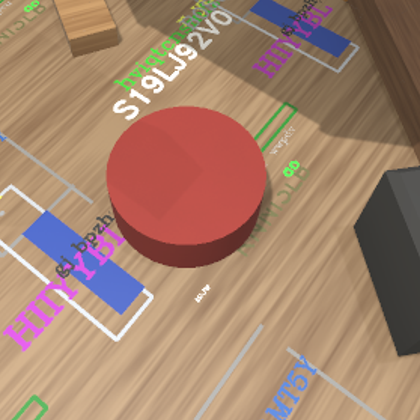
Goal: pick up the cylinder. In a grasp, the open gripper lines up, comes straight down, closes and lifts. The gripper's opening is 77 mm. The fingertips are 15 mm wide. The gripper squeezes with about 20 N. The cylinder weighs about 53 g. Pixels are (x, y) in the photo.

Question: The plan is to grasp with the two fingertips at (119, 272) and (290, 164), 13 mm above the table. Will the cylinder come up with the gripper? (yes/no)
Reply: yes
